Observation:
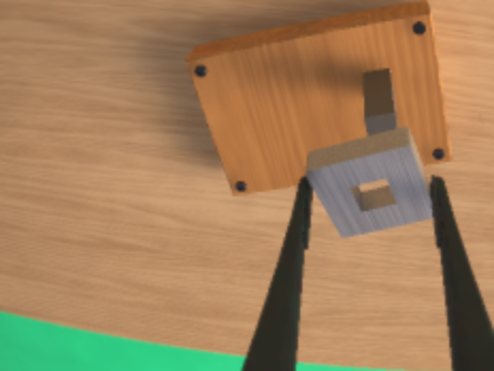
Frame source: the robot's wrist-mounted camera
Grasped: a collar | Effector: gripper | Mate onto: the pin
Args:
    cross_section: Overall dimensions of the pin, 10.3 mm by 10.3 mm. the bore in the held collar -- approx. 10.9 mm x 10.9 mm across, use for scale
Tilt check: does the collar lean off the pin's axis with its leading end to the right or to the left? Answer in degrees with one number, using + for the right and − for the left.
1
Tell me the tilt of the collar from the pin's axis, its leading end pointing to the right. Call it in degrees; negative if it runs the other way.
1
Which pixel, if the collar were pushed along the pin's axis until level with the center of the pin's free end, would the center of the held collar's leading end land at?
(371, 136)
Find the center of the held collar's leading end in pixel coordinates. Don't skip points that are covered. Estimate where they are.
(372, 175)
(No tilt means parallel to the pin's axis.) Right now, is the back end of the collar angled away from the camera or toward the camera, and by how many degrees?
Away from the camera, 11 degrees
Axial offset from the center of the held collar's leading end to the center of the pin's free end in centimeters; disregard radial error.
2.4 cm
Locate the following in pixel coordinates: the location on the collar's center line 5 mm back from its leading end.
(373, 187)
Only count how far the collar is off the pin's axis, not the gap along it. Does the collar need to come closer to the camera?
Yes.
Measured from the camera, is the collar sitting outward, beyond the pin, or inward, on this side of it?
Outward
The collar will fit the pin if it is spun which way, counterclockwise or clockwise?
clockwise
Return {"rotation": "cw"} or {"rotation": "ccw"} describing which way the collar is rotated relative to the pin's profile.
{"rotation": "ccw"}
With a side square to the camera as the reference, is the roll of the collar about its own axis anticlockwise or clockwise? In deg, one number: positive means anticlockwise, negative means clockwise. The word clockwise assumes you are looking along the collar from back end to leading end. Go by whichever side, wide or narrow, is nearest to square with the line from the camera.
17
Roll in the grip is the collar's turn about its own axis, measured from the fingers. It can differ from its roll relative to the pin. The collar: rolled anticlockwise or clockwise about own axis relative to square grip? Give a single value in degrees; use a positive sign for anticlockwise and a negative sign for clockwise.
19
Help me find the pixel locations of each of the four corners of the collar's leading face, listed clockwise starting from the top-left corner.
(305, 151), (408, 124), (434, 197), (342, 218)
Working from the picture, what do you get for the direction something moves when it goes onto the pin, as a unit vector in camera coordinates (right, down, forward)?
[0.00, -0.50, 0.86]
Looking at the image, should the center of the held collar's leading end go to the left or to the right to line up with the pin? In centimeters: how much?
0.3 cm right
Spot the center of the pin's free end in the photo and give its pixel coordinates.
(381, 128)
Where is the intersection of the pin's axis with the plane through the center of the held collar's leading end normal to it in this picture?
(384, 167)
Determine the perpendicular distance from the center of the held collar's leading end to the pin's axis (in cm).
0.4
